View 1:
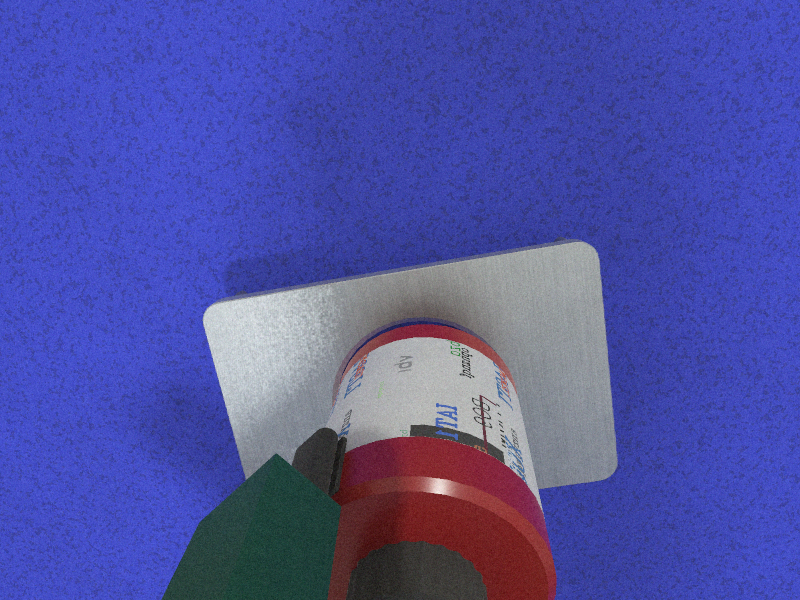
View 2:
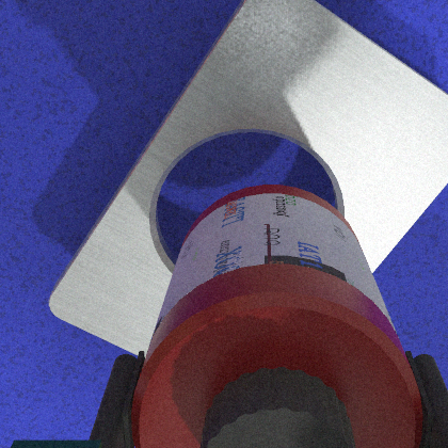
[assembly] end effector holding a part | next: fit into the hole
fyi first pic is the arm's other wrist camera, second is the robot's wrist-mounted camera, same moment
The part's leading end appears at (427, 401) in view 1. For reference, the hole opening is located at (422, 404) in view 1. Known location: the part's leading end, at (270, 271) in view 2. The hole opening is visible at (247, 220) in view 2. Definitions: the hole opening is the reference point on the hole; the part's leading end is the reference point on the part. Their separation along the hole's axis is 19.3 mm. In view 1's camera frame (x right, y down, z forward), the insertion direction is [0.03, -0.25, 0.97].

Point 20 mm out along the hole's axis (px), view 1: (422, 429)
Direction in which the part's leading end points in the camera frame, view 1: [0.07, -0.39, 0.92]
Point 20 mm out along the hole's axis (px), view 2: (251, 251)
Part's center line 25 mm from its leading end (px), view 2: (272, 310)
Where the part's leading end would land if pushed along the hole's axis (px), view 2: (265, 240)
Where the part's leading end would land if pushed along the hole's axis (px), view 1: (426, 379)
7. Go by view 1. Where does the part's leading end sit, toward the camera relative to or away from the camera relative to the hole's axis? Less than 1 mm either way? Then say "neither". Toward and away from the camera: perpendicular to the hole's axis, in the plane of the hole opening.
Toward
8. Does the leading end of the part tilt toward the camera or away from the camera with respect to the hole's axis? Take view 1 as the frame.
Toward
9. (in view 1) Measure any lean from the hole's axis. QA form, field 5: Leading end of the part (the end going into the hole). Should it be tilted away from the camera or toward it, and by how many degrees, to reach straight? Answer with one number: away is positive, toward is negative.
9°
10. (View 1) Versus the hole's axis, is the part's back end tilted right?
No
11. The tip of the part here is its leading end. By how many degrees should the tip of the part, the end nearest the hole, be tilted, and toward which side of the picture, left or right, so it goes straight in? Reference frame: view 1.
3° to the left
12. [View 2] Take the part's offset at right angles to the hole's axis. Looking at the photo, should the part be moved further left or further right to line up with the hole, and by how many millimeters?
Further left, 5.2 mm
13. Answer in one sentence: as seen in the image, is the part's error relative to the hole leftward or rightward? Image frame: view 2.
Its error is rightward.
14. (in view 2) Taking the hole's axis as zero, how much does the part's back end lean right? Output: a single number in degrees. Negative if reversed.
-3
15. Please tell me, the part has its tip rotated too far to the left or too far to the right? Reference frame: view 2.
Too far to the right.
